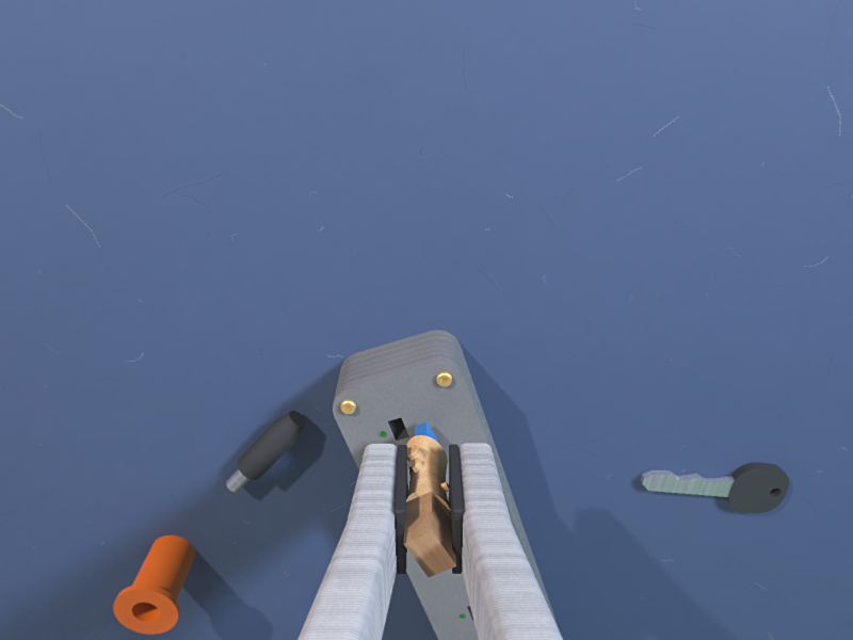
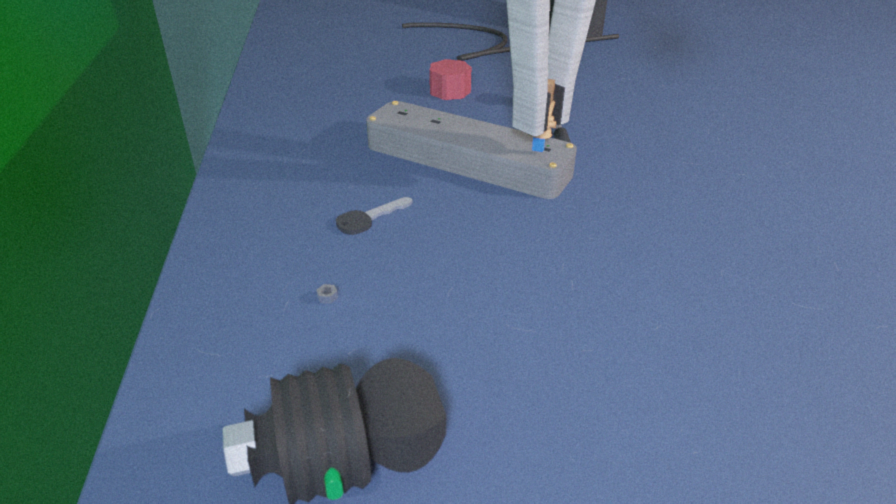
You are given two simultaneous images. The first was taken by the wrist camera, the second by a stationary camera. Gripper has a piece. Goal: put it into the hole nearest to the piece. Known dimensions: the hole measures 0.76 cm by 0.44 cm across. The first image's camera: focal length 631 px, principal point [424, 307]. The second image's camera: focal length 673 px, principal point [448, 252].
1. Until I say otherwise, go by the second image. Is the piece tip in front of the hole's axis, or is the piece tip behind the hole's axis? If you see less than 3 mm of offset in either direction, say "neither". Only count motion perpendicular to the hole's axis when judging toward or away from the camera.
In front
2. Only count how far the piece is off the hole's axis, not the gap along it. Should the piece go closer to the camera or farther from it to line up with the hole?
Farther
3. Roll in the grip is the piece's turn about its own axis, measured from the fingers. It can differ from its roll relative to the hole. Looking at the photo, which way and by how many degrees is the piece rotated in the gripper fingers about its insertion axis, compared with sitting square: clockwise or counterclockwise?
counterclockwise, 28°
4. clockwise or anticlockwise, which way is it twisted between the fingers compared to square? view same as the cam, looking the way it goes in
anticlockwise
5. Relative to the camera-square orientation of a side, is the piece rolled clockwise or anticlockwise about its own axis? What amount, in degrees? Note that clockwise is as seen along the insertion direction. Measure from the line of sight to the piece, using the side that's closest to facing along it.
Hard to tell from this view: probably between 31° clockwise and 11° anticlockwise. A closer look or another angle would help.
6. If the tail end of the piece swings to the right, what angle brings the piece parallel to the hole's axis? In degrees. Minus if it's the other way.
0
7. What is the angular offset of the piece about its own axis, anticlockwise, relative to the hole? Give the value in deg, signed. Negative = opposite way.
10
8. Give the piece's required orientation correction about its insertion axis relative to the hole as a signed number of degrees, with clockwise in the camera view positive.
10°
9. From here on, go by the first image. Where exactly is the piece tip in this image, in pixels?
[425, 432]
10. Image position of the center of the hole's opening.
[398, 429]
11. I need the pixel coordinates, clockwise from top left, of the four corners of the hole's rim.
[387, 421], [401, 417], [409, 437], [395, 440]
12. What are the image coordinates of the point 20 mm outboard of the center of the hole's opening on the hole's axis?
[396, 472]
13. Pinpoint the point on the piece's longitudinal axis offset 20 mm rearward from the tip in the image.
[427, 476]
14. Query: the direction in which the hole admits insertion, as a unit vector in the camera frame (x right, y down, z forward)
[-0.01, -0.42, 0.91]
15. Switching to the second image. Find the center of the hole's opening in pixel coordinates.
[545, 149]
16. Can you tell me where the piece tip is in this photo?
[538, 150]
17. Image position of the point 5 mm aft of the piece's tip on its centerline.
[538, 143]
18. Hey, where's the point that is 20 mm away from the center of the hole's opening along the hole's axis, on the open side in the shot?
[548, 121]
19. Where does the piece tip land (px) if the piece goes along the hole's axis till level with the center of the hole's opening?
[537, 153]
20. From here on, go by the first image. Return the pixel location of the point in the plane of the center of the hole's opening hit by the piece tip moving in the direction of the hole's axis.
[425, 427]
